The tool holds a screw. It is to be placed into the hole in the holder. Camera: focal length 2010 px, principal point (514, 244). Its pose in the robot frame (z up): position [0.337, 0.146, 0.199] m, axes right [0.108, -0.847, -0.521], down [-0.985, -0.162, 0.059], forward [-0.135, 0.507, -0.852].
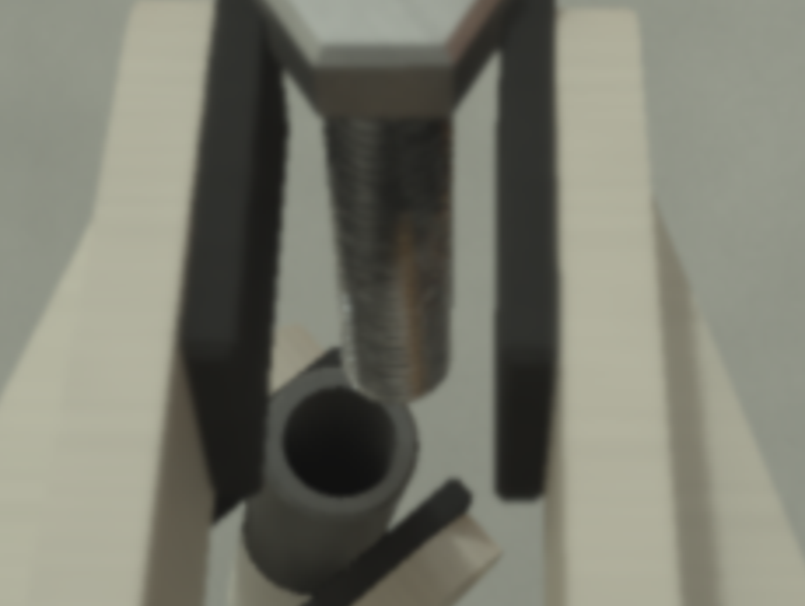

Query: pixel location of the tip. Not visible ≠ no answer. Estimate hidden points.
(397, 358)
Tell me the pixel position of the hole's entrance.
(340, 441)
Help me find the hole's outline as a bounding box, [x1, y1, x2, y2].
[282, 386, 397, 498]
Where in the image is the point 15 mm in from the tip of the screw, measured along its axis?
(391, 201)
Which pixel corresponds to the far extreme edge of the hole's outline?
(359, 389)
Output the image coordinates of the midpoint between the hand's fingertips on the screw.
(390, 41)
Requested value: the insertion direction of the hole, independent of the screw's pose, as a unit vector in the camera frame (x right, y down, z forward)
[-0.17, 0.37, 0.91]
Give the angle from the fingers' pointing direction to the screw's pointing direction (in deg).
90.0
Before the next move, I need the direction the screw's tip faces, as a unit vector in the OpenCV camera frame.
[-0.03, 0.54, 0.84]
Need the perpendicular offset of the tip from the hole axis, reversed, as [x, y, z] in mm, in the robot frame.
[-1.2, 1.0, 1.7]
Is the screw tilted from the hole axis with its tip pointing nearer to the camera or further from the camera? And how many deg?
8.0° nearer
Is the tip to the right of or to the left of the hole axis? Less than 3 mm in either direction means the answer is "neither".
neither
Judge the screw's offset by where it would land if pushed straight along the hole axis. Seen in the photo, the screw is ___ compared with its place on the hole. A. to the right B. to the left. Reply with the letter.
A
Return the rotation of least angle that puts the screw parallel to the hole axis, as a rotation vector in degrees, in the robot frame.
[7, -6, -10]
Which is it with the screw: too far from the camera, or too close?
Too far from the camera, 2 mm.
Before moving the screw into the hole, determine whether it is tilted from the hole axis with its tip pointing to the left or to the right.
right
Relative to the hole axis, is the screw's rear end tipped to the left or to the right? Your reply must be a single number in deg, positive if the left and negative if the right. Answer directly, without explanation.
+10.7
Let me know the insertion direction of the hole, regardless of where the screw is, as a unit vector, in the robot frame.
[-0.50, 0.55, -0.67]
